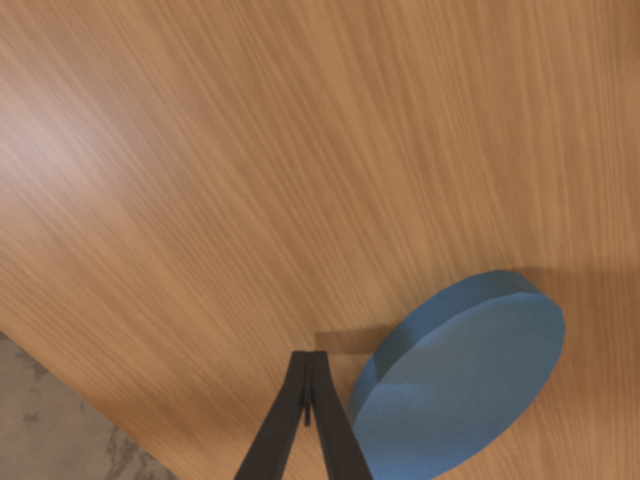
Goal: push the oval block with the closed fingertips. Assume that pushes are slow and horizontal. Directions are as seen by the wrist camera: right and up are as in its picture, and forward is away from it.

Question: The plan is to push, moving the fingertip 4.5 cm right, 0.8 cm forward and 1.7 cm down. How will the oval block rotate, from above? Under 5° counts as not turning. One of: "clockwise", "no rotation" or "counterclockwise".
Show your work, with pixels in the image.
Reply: The push goes from (309, 362) to (408, 391).
In the image, it goes mostly right.
The center of mass is at (435, 395). Projected to the push's height, it's at (437, 399).
The push's line passes through the center of mass.
Pushing right, through the center of mass, slides it with almost no turn.
Answer: no rotation
